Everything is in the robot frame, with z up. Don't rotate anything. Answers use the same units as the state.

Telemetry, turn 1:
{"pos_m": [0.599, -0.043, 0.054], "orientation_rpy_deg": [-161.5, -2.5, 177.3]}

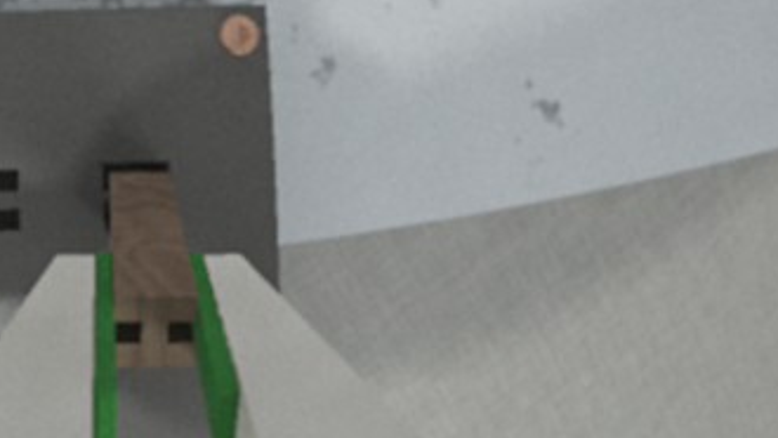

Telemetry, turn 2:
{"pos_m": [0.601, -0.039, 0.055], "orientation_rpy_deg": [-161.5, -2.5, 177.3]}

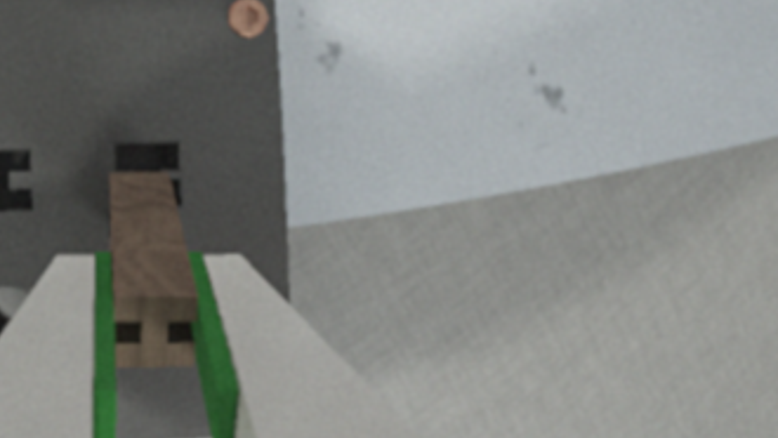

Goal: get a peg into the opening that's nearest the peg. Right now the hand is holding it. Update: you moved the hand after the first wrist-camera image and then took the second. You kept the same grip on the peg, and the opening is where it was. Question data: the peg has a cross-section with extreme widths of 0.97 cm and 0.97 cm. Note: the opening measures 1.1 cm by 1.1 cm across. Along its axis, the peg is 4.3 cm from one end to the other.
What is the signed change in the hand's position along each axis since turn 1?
[0.002, 0.004, 0.001]
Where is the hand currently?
[0.601, -0.039, 0.055]
